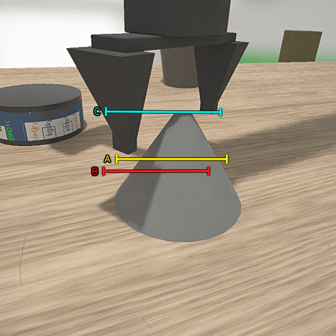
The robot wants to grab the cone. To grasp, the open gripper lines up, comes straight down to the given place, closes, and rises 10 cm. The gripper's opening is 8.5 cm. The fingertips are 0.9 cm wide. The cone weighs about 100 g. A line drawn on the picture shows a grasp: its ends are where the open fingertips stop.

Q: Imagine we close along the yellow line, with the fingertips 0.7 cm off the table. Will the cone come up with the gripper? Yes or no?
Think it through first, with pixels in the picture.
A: Open fingertips: [116, 159] and [226, 159]
Way in: clear.
The fingers overlap it by 0.2 cm from their tips.
They only catch its edge, so the first finger pushes it aside.
Answer: No
